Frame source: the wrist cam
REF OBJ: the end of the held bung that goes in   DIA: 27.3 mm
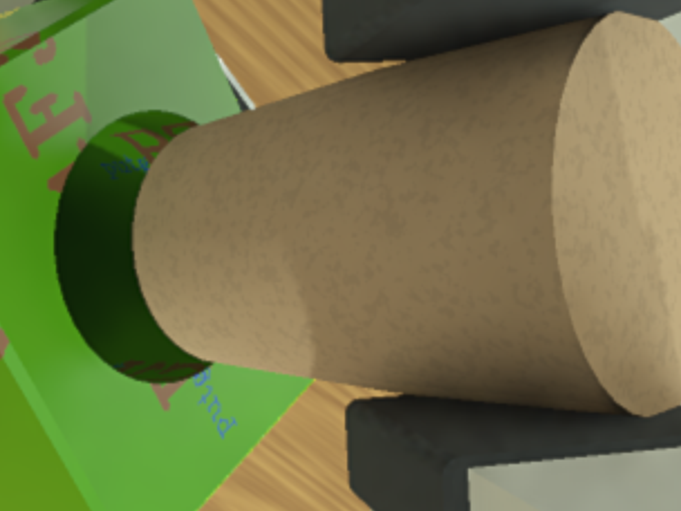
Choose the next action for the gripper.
It's lined up and straight, so push it straight in.
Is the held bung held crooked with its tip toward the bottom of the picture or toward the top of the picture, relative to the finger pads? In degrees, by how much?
Down, 1°
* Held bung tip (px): (225, 242)
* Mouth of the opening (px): (166, 246)
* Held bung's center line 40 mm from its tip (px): (610, 215)
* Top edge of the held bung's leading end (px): (217, 123)
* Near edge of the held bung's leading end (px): (133, 247)
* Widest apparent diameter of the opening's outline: 274 px
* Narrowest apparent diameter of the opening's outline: 204 px
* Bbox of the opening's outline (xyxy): [54, 110, 259, 384]
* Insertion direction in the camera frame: [-0.75, 0.04, 0.66]
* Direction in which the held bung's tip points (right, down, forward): [-0.75, 0.05, 0.66]
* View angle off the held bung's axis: 45°
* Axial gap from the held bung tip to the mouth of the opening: 8 mm
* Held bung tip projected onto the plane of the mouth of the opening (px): (166, 246)
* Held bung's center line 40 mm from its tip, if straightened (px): (611, 220)
